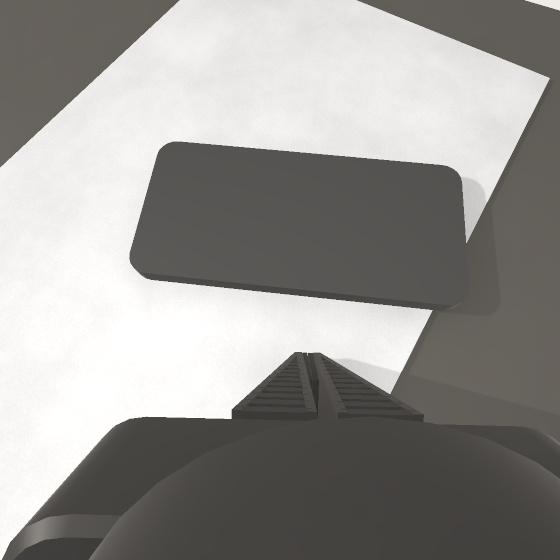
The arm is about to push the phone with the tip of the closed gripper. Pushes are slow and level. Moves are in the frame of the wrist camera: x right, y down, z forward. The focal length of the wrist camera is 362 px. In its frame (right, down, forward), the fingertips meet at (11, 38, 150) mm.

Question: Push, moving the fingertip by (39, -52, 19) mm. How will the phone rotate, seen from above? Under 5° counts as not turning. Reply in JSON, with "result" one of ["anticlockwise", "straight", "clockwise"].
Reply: {"result": "anticlockwise"}
